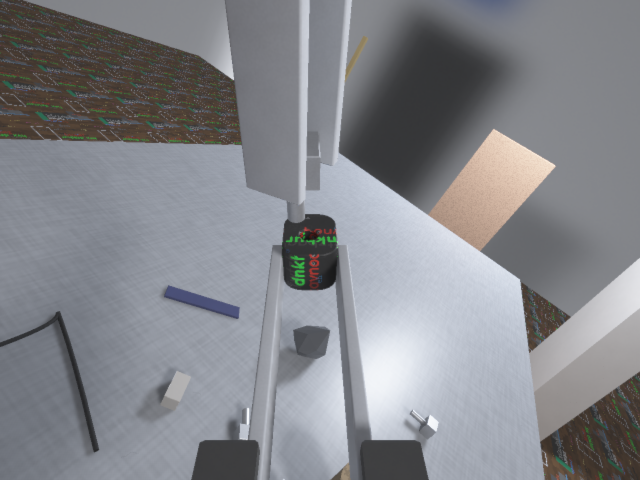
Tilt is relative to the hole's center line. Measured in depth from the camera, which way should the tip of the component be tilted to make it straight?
Toward the camera
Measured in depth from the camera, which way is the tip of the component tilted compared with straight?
Away from the camera
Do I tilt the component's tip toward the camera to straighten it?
Yes.
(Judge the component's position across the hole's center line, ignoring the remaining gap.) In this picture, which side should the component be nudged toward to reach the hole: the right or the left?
It should be nudged toward the right.
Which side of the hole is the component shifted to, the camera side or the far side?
The camera side, 4.2 mm.
